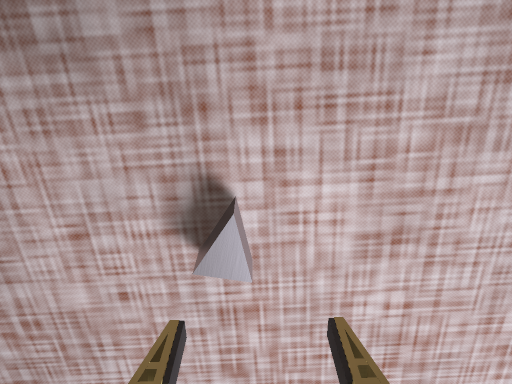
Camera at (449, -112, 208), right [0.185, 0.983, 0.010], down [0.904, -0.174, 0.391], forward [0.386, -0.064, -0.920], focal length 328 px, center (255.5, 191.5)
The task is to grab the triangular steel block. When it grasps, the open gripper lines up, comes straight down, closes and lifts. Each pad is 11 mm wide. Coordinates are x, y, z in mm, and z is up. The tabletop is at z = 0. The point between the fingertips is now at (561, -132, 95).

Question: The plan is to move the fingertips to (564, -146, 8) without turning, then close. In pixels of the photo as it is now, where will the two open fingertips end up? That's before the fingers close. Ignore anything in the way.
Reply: (191, 238) and (282, 237)

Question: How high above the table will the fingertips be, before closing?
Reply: 8 mm

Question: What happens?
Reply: It's held firmly, and lifts cleanly.
